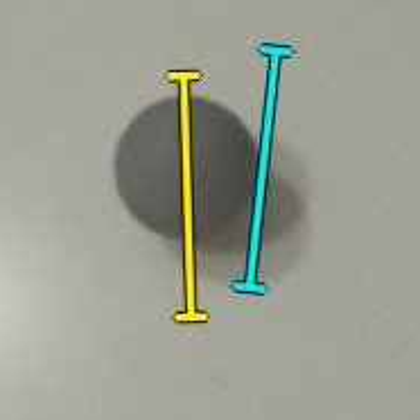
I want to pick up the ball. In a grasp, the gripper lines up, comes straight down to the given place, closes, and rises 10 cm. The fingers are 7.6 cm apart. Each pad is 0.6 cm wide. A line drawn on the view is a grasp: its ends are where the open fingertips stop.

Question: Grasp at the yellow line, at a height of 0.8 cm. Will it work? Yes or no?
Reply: Yes
